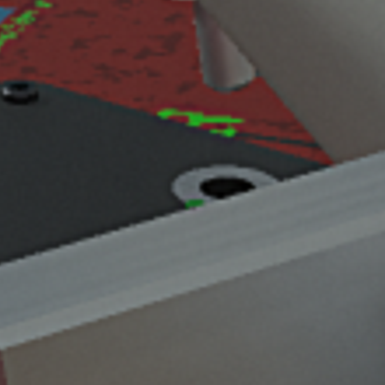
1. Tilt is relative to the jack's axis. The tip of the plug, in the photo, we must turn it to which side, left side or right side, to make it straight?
left
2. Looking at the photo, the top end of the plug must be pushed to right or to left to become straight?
right
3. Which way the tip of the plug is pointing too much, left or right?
It points too much to the right.
